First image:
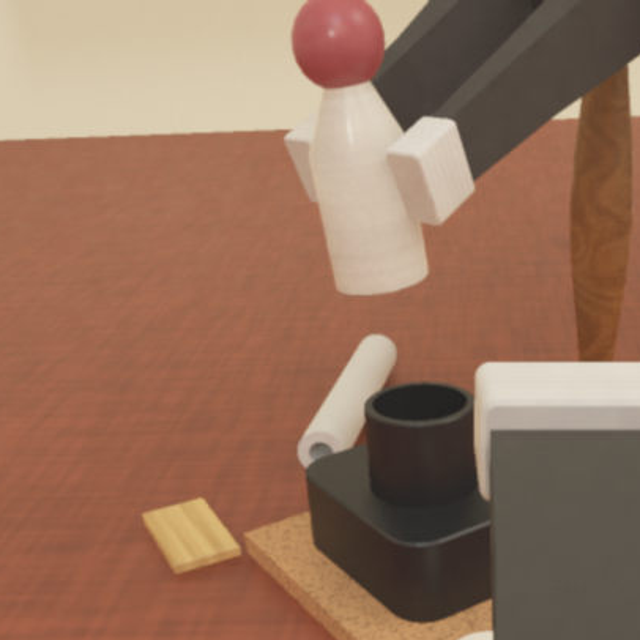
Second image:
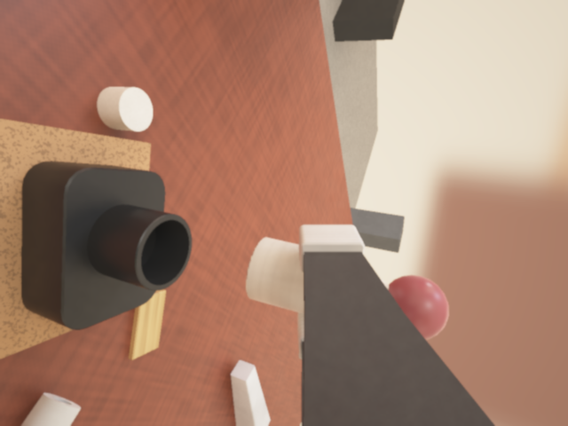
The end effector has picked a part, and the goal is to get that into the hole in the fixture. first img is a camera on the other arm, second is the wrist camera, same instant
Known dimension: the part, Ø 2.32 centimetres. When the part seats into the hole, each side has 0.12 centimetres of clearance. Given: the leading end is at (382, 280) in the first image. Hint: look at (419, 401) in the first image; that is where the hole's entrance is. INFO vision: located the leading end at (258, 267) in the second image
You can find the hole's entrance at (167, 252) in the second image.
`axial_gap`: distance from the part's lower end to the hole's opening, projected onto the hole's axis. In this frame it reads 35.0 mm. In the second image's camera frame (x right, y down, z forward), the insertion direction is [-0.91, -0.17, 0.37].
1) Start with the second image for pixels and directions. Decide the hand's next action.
Tilt the part's tail end 7° to the near side, pivoting on its leading end. Shift the part 3.0 mm toward the bottom of the picture and 8.6 mm to the near side. Then slide it straight in.
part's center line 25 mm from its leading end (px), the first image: (363, 178)
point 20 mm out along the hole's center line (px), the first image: (416, 330)
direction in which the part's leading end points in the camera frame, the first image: [0.15, 0.87, 0.48]
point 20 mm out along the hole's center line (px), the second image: (210, 263)
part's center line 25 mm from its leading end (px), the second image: (324, 284)
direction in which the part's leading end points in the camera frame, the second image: [-0.95, -0.20, 0.26]
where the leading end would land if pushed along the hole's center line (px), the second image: (183, 248)
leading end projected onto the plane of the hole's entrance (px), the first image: (390, 410)
